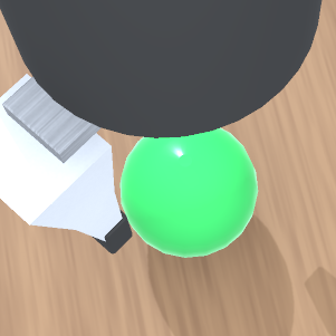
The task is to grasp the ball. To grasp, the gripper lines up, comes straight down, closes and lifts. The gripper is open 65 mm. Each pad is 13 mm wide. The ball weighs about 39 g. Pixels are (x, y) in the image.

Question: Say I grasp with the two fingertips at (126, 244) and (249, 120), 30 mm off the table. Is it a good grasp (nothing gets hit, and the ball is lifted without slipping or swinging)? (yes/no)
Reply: yes
